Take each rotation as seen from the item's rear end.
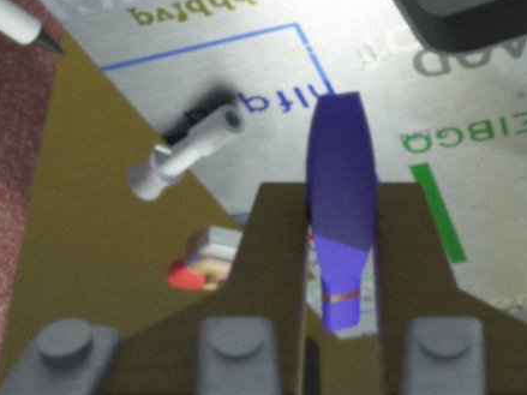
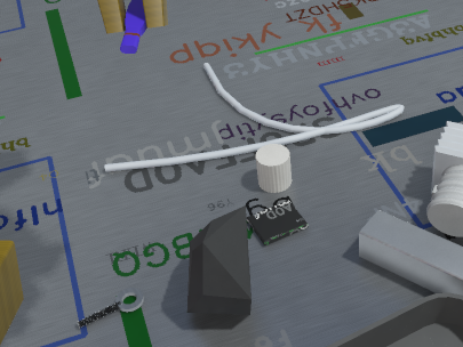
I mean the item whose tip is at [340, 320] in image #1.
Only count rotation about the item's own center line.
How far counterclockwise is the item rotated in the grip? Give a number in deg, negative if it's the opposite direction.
12

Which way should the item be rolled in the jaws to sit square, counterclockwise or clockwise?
Clockwise
